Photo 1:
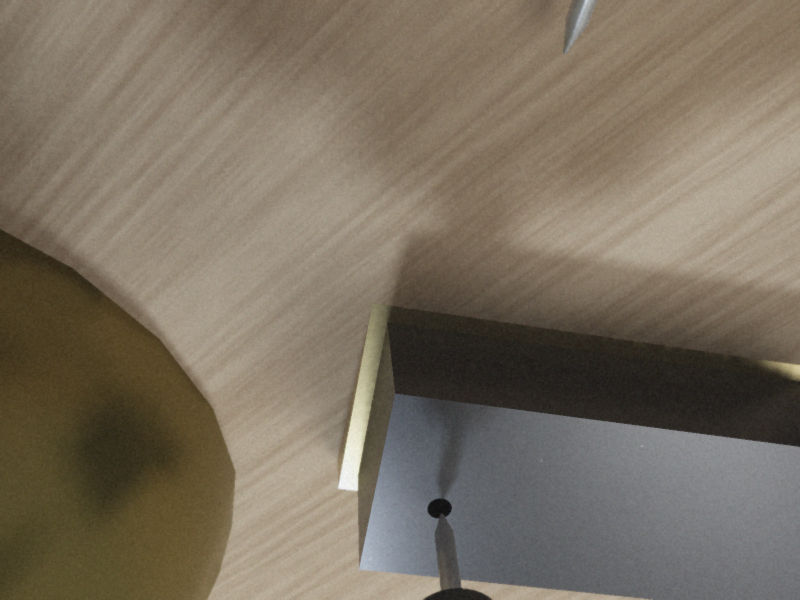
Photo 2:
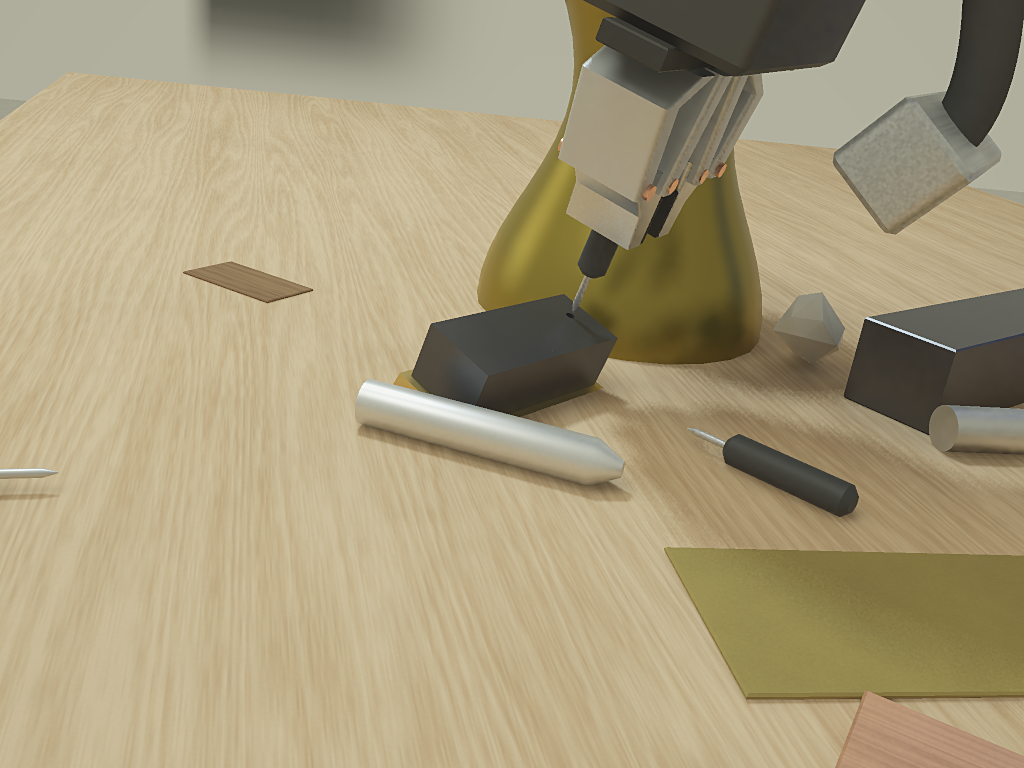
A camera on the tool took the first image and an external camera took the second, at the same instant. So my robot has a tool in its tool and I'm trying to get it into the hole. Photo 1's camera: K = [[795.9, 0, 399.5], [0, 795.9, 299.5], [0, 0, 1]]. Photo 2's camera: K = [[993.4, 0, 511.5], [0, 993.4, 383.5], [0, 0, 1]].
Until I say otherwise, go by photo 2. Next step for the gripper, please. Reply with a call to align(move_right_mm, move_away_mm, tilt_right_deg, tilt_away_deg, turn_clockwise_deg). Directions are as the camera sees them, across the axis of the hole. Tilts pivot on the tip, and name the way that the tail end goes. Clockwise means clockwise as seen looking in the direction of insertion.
align(-0.1, 0.2, 1, -2, 0)
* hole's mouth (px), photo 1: (439, 508)
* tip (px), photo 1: (441, 514)
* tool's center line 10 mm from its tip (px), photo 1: (449, 575)
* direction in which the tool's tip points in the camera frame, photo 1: [-0.04, -0.42, 0.91]
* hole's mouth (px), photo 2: (570, 315)
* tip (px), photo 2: (572, 312)
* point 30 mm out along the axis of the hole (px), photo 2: (607, 236)
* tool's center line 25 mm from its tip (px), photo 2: (601, 245)
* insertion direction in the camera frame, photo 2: [-0.35, 0.77, 0.54]
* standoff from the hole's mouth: 1.4 mm
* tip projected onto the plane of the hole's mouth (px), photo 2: (570, 316)
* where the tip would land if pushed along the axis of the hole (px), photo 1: (440, 507)
